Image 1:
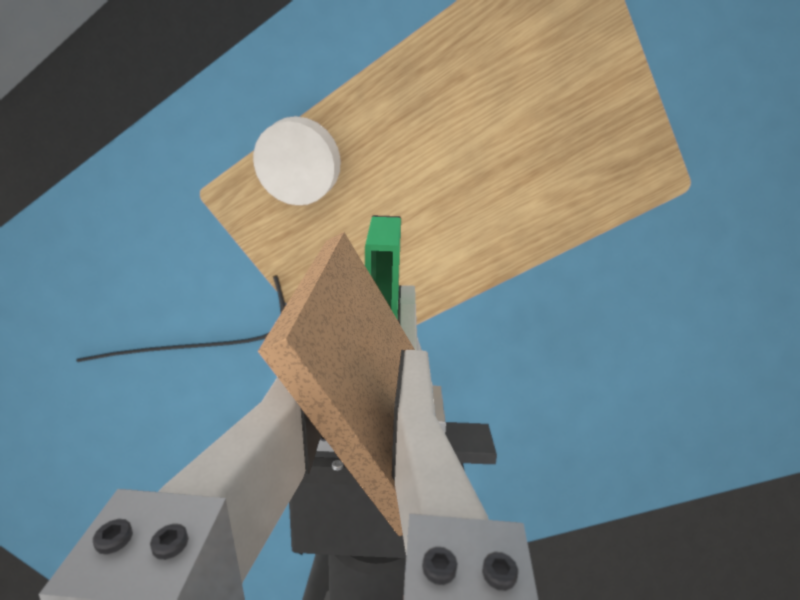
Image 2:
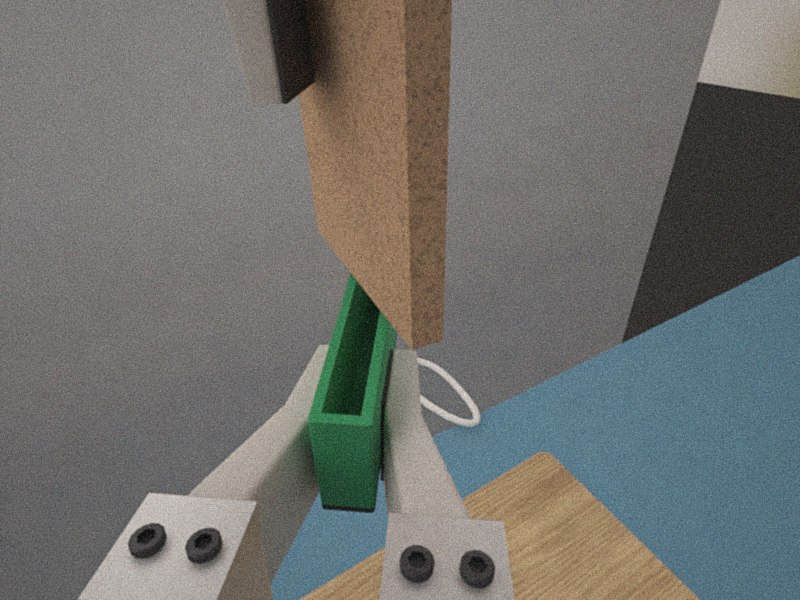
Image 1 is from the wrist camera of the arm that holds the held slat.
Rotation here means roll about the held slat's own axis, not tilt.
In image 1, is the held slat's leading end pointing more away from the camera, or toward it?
Away

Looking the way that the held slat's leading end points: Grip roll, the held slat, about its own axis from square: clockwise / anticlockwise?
Anticlockwise

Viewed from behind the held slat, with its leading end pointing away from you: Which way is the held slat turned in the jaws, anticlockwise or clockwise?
Anticlockwise

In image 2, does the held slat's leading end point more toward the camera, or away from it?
Away

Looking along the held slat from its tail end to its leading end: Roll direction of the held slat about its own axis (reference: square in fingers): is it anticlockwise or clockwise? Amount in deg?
Anticlockwise, 30 degrees
